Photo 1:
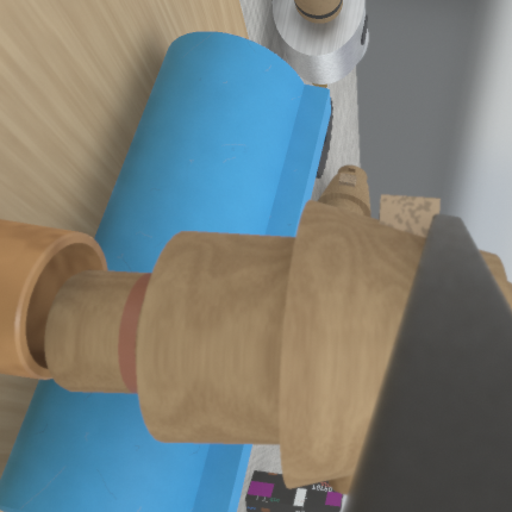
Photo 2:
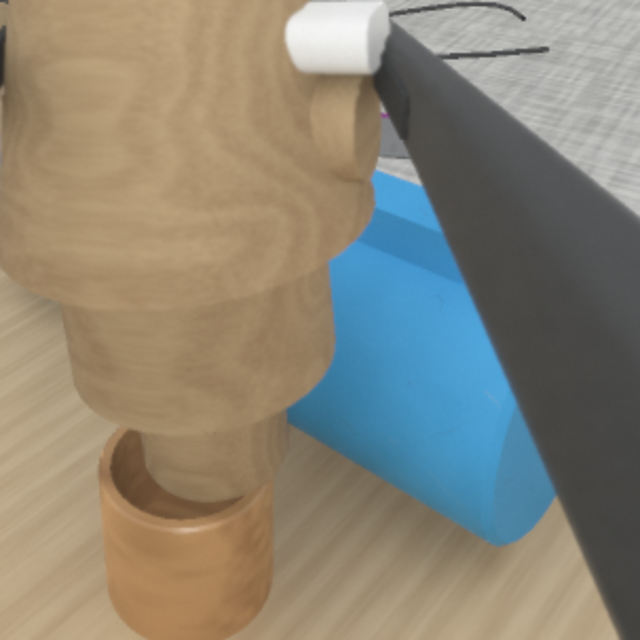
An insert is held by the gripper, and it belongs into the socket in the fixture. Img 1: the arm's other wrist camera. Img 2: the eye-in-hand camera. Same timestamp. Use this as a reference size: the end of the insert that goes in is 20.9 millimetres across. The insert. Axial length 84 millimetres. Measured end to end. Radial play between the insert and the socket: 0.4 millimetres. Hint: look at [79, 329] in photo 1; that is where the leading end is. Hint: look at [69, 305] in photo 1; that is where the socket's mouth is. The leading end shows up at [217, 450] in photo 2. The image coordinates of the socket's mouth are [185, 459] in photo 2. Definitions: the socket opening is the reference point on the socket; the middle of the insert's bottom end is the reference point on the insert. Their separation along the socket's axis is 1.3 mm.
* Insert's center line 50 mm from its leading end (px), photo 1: [369, 341]
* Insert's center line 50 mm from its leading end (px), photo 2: [173, 124]
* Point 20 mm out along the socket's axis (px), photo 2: [180, 342]
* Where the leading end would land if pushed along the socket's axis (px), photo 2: [217, 457]
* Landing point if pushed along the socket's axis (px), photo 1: [71, 328]

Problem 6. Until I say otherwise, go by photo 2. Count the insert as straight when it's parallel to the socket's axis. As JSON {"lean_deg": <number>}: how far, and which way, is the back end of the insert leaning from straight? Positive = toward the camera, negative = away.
{"lean_deg": -4}

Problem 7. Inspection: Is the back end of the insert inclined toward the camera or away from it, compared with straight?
The back end is inclined 4° away from the camera.
